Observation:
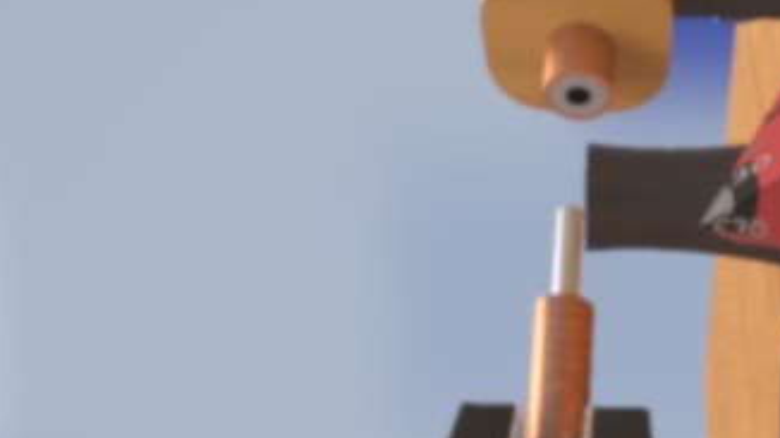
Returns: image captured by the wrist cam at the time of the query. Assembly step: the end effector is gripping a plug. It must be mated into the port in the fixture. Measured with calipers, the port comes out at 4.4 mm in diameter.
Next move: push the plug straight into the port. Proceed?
Yes. It's lined up and straight, so guide it straight in.

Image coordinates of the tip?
x=570, y=209

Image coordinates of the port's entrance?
x=578, y=96

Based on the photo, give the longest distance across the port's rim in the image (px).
27 px

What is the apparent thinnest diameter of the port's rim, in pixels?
19 px

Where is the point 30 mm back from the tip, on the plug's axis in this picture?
x=560, y=379

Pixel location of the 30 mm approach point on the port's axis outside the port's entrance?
x=569, y=249

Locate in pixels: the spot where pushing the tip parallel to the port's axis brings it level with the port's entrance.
x=577, y=95

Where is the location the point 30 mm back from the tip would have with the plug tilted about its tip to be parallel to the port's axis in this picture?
x=561, y=379
